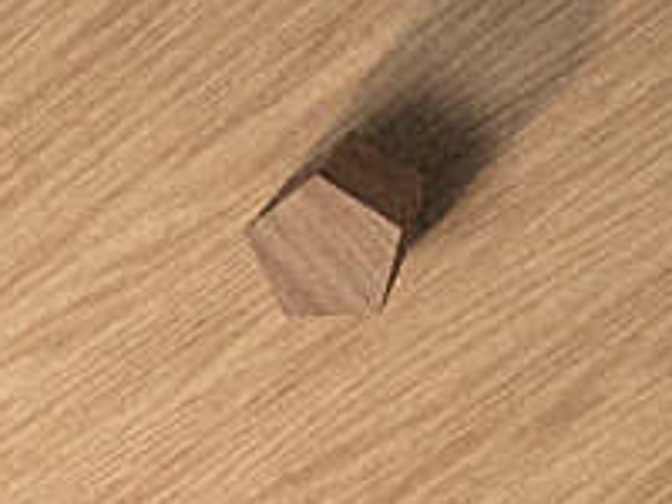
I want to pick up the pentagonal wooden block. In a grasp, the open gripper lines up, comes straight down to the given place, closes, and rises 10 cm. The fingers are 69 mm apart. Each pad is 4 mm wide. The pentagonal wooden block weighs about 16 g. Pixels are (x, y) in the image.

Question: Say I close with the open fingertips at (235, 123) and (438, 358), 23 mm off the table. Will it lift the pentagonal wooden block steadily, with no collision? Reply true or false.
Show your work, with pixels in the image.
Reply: Way in: clear.
The fingers overlap it by 14 mm from their tips.
Width at the pads: 31 mm
Once gripped, the pads press on it about 10° from head-on.
Weight: about 16 g
Center of mass: (342, 226), 2 mm horizontally from the middle of where it's gripped
The pads can hold that.
Answer: true
